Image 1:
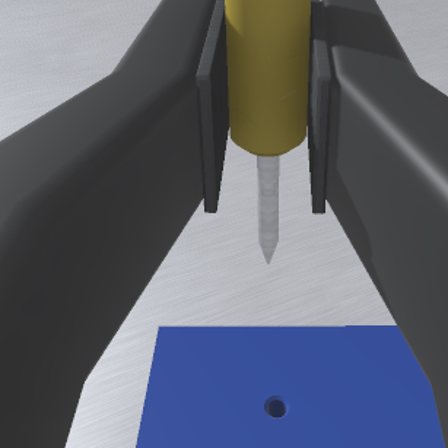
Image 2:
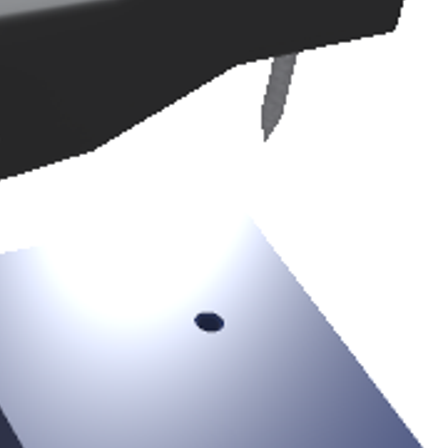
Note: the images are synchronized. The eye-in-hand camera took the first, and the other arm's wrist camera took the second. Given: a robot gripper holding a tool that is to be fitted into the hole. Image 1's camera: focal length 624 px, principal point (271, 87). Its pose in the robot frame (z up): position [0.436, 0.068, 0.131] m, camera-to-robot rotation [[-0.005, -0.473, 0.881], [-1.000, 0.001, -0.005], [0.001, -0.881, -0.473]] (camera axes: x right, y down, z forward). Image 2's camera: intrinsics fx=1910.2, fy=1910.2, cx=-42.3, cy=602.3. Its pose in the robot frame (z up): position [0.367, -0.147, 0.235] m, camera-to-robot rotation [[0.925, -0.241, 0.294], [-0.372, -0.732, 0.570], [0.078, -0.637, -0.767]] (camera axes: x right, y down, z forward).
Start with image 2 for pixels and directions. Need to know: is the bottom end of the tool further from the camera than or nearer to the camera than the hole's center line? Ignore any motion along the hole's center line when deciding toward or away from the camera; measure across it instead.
further
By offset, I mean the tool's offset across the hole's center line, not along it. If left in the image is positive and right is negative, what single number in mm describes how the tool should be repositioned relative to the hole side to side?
+2.0 mm
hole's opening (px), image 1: (276, 406)
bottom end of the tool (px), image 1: (268, 263)
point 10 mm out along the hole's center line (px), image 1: (277, 375)
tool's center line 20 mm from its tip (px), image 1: (268, 176)
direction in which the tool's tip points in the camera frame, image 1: [0.00, 0.88, 0.47]
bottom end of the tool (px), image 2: (264, 142)
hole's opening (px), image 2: (209, 322)
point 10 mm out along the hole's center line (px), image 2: (219, 278)
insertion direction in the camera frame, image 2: [-0.08, 0.64, 0.77]
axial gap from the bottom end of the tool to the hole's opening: 36.8 mm
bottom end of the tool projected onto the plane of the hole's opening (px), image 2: (223, 311)
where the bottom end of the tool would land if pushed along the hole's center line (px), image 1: (268, 391)
